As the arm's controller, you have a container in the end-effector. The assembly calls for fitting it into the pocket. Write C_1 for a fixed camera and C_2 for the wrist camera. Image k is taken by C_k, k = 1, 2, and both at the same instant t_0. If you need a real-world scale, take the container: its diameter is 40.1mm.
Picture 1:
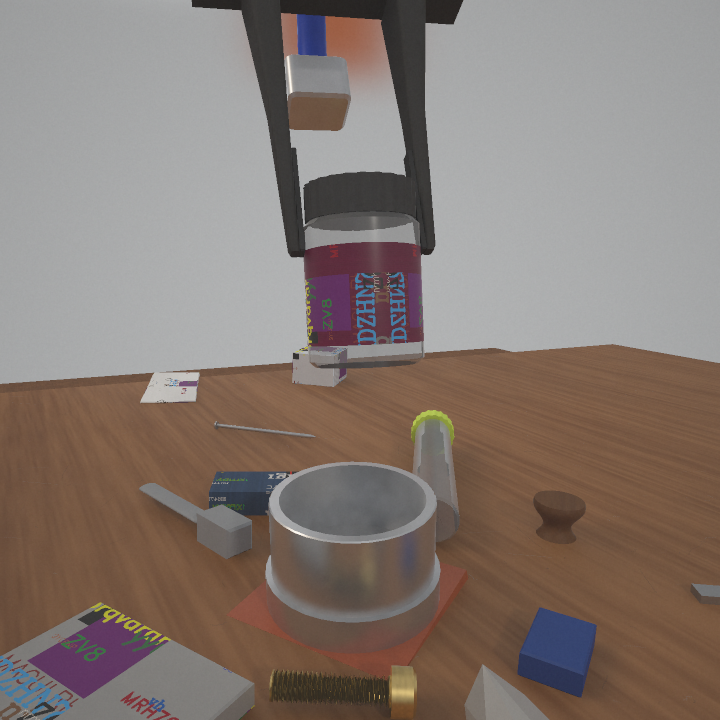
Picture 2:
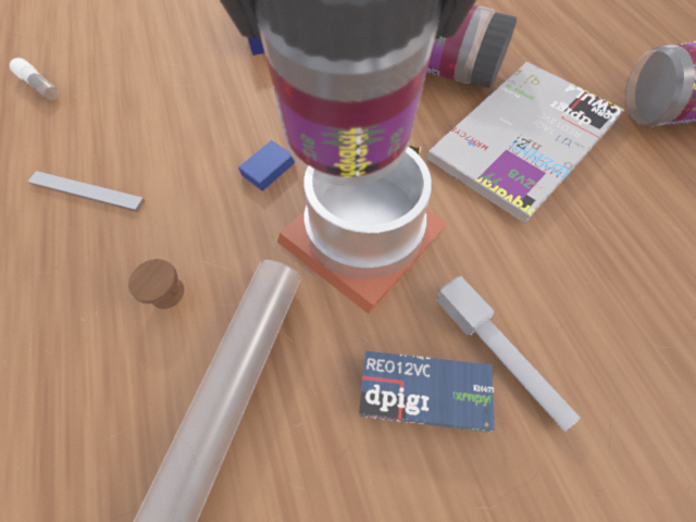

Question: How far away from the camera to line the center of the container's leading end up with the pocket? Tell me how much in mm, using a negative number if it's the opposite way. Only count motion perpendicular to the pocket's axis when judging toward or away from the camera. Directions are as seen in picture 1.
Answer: -18.9

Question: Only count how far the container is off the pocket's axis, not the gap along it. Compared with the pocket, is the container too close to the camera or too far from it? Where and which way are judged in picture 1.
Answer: Too far

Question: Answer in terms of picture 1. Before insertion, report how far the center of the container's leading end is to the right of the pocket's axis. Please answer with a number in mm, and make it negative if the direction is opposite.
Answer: 4.8

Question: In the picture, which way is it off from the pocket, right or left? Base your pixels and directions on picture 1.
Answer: right

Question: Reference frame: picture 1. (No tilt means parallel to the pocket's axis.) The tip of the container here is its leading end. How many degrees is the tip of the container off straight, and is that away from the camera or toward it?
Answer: 12°, toward the camera

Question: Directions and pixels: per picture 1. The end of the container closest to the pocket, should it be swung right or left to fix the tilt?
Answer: It should be swung left.

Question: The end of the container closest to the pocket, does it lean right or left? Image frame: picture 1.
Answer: It leans right.
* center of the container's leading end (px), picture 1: [366, 364]
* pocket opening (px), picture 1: [352, 496]
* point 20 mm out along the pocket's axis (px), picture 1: [352, 440]
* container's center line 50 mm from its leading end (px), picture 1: [360, 219]
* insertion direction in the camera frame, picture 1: [0.00, 0.97, 0.26]
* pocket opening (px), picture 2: [367, 179]
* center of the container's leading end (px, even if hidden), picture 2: [348, 134]
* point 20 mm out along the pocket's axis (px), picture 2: [370, 144]
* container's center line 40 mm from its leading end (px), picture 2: [348, 28]
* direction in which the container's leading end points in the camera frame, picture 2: [0.00, 0.32, 0.95]
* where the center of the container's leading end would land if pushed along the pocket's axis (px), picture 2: [347, 211]
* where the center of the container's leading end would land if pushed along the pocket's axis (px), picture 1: [366, 471]

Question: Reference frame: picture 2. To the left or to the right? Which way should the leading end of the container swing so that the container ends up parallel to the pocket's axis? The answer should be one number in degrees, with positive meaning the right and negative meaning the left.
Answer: 0
